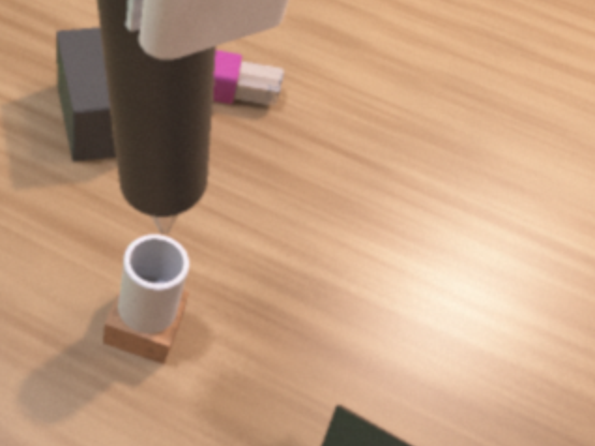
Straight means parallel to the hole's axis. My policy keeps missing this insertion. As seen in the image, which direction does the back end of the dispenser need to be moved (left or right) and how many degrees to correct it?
Right, 6 degrees
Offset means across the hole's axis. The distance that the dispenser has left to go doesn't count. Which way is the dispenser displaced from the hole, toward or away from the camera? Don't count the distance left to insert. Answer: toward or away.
toward
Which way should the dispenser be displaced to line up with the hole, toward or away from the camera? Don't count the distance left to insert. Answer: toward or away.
away
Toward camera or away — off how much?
13.5 mm toward the camera.
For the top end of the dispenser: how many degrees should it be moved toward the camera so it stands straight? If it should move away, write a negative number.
-8°
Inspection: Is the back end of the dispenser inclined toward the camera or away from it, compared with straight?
The back end is inclined 8° toward the camera.
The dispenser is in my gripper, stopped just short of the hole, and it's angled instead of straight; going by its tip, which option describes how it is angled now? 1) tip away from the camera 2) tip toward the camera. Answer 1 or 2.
1
